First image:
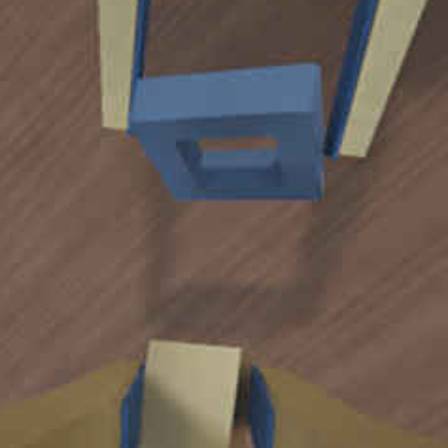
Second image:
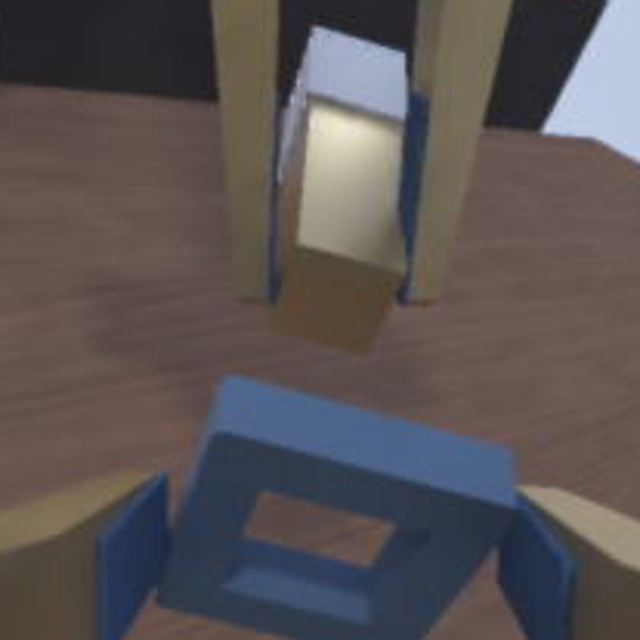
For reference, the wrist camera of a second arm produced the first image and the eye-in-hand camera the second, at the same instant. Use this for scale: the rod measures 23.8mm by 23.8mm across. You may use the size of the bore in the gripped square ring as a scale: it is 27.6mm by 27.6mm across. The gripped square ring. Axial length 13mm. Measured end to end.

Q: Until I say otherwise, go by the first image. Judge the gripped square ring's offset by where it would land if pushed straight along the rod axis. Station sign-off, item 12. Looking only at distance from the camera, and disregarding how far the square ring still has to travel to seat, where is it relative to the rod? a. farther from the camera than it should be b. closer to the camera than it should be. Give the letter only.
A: a
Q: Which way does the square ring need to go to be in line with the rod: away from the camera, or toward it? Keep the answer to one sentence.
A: It needs to go toward the camera.
